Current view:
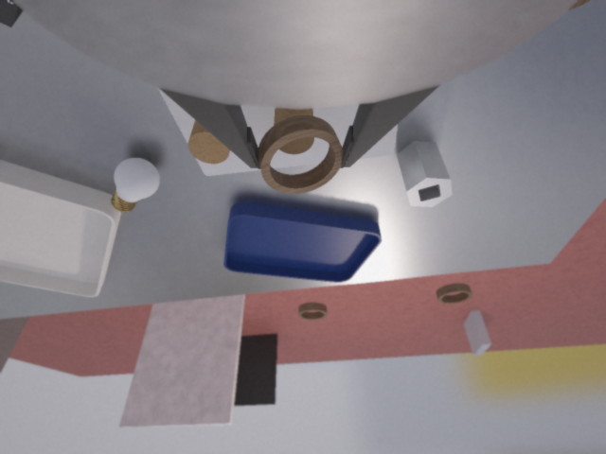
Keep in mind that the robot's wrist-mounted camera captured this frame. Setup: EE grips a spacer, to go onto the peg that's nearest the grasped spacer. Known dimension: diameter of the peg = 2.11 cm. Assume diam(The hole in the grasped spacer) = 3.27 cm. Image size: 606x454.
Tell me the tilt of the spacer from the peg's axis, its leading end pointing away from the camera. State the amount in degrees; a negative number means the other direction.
0
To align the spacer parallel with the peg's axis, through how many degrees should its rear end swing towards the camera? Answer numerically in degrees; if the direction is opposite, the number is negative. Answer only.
0
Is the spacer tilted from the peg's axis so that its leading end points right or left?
Left
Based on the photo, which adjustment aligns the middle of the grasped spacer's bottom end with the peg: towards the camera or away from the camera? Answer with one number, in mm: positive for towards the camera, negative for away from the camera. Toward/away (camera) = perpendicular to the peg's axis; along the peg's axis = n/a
3.5
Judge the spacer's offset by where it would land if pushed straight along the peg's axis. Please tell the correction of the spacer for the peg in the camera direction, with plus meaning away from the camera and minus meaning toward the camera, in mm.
-3.5 mm
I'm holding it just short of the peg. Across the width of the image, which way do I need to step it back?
To the left.
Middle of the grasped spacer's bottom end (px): (298, 150)
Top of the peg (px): (293, 138)
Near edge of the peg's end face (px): (293, 120)
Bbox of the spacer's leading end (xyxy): [257, 115, 336, 179]
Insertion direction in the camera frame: [-0.01, -0.81, 0.59]
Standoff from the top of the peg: 5.0 mm
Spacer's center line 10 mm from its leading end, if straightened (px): (298, 164)
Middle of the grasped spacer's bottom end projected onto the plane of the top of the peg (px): (298, 144)
